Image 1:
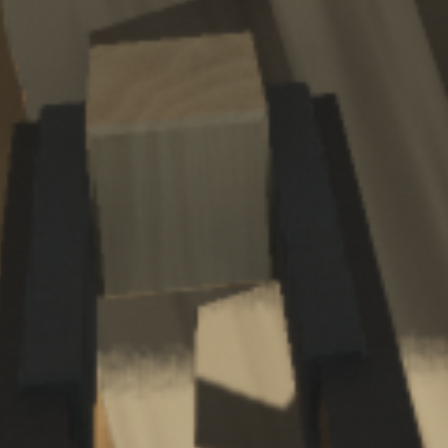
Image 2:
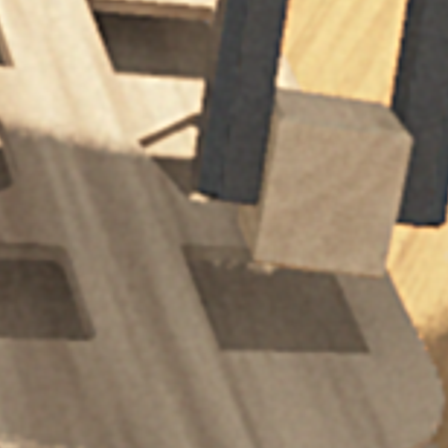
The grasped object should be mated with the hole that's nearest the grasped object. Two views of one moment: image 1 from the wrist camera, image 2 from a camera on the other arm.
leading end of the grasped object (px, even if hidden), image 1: [176, 112]
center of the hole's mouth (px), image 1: [200, 98]
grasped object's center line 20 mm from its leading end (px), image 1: [182, 202]
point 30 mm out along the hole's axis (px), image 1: [188, 123]
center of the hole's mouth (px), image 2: [274, 298]
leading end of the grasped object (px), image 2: [308, 252]
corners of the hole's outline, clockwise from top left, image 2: [178, 243], [324, 250], [372, 354], [219, 350]
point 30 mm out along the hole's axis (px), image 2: [336, 130]
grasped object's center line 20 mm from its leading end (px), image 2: [335, 116]
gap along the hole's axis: 8 mm
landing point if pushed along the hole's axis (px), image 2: [291, 298]
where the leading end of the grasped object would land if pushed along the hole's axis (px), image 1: [180, 106]
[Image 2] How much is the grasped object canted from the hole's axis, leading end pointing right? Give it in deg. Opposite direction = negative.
9
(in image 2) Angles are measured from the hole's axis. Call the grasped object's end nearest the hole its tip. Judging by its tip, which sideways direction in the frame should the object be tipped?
Left
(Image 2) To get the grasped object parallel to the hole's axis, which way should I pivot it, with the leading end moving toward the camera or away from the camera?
away
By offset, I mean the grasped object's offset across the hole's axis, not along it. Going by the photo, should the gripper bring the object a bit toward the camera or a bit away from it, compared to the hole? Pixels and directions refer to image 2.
A bit toward the camera, 1 mm.
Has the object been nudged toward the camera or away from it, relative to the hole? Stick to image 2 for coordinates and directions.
Away from it
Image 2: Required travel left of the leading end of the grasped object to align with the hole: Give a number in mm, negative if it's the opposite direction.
2
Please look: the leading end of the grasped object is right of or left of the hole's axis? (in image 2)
right
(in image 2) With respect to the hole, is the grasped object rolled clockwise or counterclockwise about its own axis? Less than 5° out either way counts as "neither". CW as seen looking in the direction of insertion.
clockwise
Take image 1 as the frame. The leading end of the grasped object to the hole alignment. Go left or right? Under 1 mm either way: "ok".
right
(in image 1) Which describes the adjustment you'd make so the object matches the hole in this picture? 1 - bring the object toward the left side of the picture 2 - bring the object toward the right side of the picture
2
